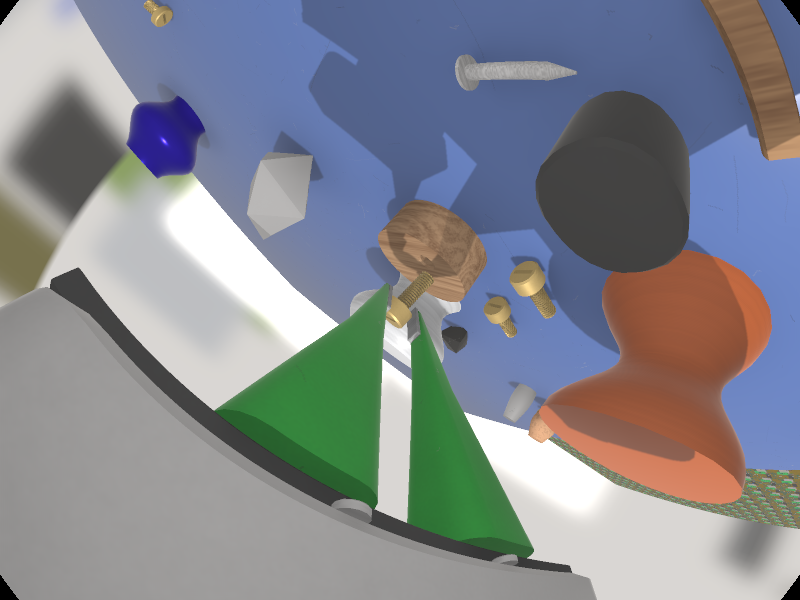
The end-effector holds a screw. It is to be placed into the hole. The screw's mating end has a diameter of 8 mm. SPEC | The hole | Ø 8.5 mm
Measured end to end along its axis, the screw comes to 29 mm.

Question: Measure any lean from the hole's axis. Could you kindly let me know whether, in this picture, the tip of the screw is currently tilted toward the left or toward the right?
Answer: The tip is tilted toward the right.
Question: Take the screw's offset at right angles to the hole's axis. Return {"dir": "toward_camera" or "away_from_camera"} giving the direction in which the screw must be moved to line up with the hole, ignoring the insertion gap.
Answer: {"dir": "toward_camera"}
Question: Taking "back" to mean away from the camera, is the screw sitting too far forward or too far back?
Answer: too far back
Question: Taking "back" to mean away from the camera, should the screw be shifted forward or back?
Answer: forward
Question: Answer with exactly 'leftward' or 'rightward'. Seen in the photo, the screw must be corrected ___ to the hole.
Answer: leftward
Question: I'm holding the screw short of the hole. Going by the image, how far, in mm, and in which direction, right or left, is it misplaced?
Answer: 5.3 mm, right
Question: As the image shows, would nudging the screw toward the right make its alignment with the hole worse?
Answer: Yes
